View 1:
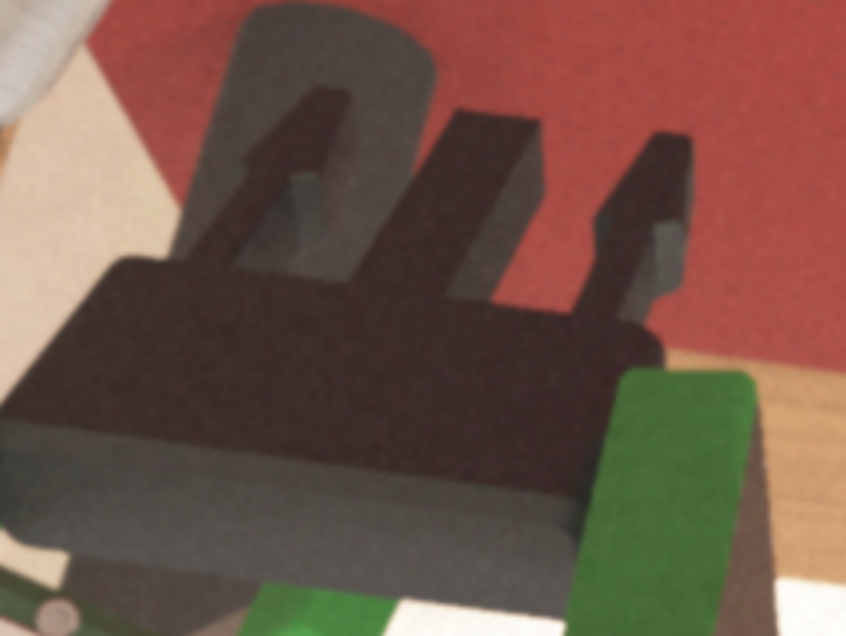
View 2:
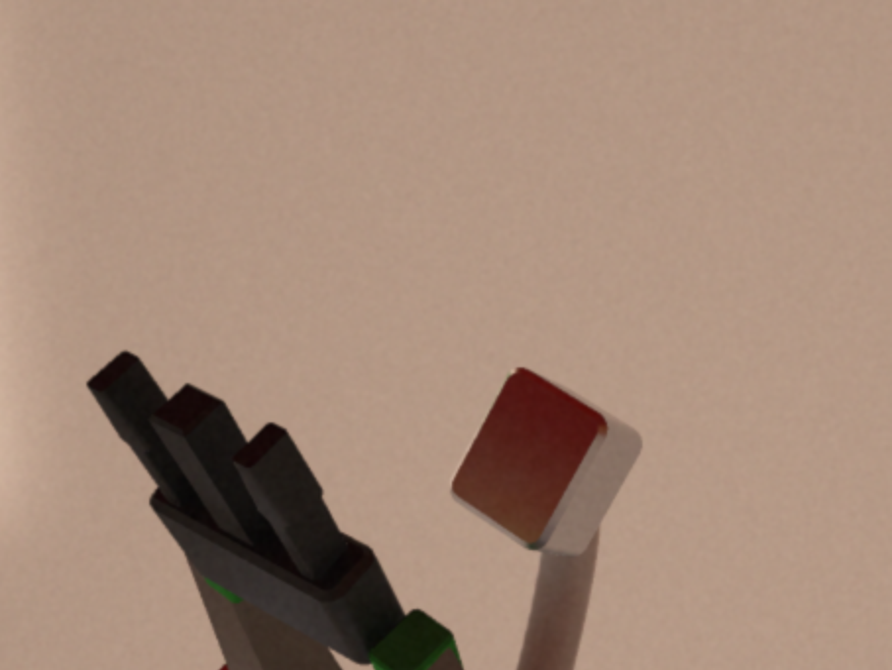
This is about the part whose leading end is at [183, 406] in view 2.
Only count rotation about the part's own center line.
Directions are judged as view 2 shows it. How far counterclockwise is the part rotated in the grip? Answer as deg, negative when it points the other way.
5

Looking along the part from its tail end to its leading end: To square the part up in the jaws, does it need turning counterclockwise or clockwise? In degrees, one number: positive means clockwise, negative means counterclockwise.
-5

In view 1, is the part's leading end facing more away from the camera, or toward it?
Away

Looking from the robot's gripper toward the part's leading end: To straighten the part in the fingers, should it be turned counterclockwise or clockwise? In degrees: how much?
Counterclockwise, 5°

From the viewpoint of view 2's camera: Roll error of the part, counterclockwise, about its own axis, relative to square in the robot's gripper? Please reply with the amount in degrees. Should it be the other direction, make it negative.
5
